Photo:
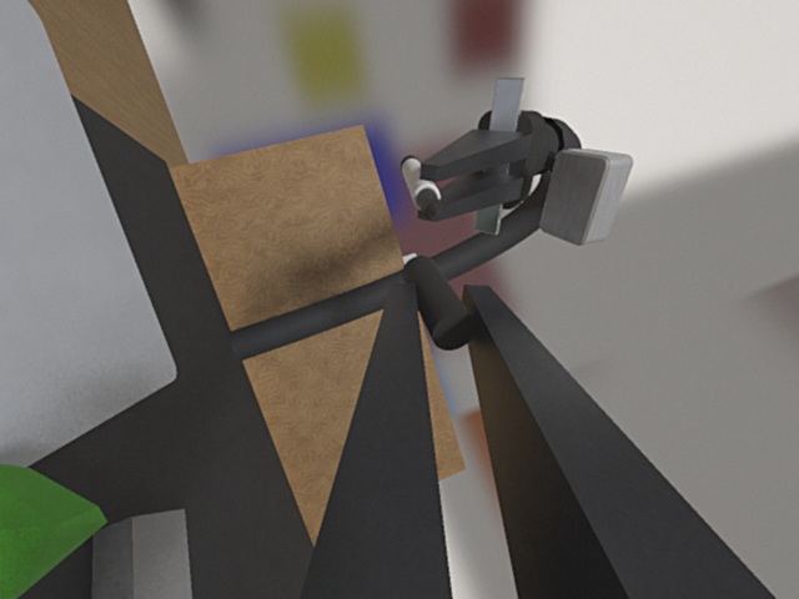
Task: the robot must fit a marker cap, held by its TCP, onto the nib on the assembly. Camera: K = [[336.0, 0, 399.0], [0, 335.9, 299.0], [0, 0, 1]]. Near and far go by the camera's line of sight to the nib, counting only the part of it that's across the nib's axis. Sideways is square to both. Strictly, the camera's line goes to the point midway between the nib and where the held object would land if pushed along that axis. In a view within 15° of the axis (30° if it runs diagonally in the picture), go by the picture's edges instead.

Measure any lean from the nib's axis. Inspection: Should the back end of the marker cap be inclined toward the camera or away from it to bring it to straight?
The back end should be inclined 4.0° toward the camera.
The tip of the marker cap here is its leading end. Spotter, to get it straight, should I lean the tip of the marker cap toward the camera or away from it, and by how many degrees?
Away from the camera, 4.0°
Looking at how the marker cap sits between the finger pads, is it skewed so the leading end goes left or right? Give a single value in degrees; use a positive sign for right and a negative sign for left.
-12.8
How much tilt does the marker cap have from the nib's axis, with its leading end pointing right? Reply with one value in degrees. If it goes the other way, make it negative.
-7.7
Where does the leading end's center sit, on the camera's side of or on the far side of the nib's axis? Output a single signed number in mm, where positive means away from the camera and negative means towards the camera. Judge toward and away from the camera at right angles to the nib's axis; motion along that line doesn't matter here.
6
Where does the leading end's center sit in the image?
(418, 271)
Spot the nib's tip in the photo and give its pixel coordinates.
(436, 217)
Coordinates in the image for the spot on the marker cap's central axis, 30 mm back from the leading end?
(449, 324)
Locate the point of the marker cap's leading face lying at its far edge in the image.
(424, 284)
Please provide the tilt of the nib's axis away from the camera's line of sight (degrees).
20.5°
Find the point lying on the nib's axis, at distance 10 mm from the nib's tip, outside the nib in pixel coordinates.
(441, 226)
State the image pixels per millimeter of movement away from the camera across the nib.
2.6
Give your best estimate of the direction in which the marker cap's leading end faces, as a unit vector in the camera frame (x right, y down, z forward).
[-0.22, -0.52, 0.82]
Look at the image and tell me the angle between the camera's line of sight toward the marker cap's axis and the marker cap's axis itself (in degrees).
31.7°
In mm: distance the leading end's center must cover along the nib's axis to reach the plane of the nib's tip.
23 mm
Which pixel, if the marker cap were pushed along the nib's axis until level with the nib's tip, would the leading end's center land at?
(411, 244)
